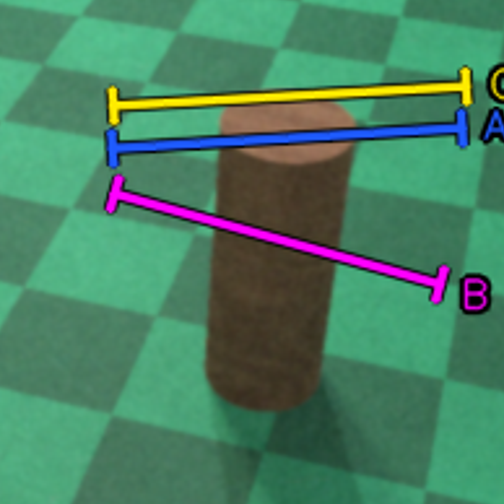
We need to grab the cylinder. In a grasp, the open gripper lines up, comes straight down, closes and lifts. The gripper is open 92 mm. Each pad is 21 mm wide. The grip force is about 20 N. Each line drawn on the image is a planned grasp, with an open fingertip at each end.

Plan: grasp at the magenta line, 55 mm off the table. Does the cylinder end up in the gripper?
Yes.
